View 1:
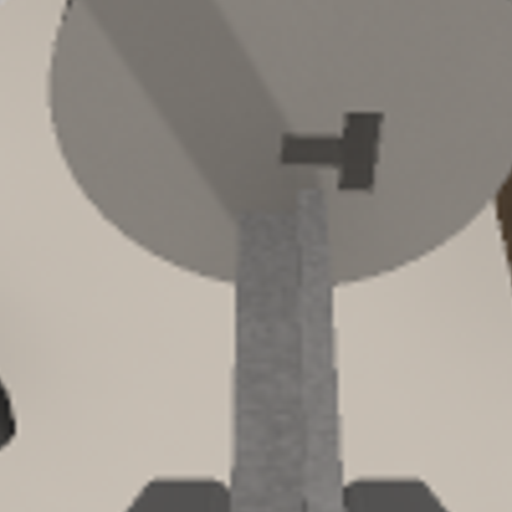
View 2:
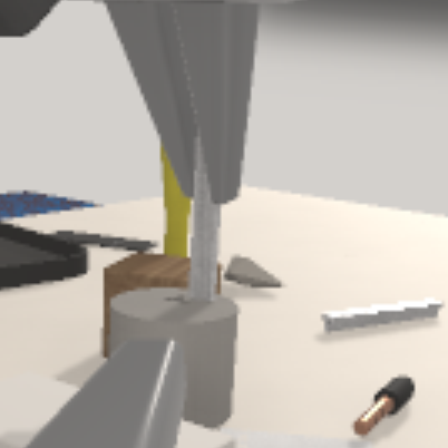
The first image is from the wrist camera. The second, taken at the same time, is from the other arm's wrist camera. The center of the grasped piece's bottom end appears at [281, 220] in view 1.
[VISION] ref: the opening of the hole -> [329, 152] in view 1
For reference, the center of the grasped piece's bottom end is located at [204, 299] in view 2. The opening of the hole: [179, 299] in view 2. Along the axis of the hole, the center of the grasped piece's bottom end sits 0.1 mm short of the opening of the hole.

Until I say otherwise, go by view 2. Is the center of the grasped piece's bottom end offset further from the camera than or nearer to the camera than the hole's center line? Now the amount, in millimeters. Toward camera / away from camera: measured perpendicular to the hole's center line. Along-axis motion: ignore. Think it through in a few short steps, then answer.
View 2: leading end at [204, 299], hole at [179, 299]
View 1: leading end at [281, 220], hole at [329, 152]
Let g be the gap along the axis, d the offset away from view 2's camera, and s the offset to the right in view 2
s ≈ 9.5 mm
In view 2 it looks 0.7 mm out along the axis: 0.96 g + 0.26 d = 0.7
In view 1 it looks -5.5 mm across the axis (right is positive): 0.68 d - 0.73 s = -5.5
Solving: g = 0.2 mm, d = 2.1 mm
Final answer: 2.1 mm further
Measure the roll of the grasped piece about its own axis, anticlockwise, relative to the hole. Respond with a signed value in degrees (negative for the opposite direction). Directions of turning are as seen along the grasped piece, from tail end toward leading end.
+2
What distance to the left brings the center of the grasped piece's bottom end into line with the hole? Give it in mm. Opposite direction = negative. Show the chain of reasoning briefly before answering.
Leading end at [204, 299], hole at [179, 299]
Gap along the axis ≈ 0.1 mm
Pushed straight in, it lands at [204, 299]
Its miss has a component of 25.1 px to the right
Scale that way ≈ 2.65 px/mm
Offset = 25.1 / 2.65 = 9.5 mm
Final answer: +9.5
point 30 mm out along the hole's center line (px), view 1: [344, 363]
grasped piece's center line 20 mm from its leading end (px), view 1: [283, 353]
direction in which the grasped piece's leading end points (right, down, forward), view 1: [0.00, -0.73, 0.68]
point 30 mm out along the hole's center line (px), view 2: [183, 221]
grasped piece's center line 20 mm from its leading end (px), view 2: [207, 248]
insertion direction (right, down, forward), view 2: [-0.08, 0.96, 0.25]
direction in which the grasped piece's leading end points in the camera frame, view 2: [-0.08, 0.96, 0.25]
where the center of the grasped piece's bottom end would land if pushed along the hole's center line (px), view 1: [281, 219]
